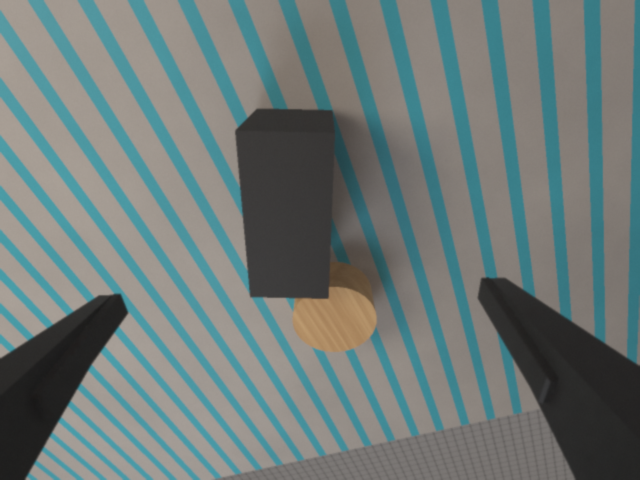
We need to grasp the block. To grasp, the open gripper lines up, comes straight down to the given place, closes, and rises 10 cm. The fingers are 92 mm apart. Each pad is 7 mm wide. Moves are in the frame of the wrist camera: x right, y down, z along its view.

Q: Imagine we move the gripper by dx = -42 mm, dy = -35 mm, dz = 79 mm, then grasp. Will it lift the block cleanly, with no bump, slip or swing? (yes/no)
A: no

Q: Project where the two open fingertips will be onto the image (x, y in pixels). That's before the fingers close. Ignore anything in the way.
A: [125, 200] and [316, 190]
